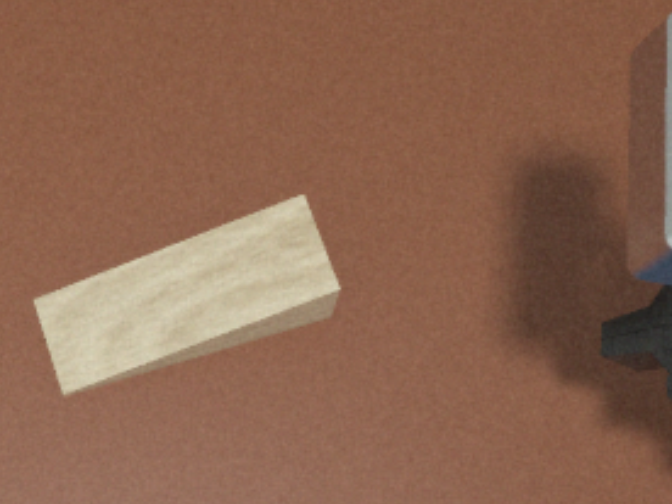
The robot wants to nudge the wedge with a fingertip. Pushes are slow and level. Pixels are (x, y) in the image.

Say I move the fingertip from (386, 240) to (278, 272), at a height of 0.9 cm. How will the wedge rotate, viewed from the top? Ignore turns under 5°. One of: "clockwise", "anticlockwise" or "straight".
straight

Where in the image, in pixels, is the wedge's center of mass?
(219, 289)

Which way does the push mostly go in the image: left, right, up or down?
left
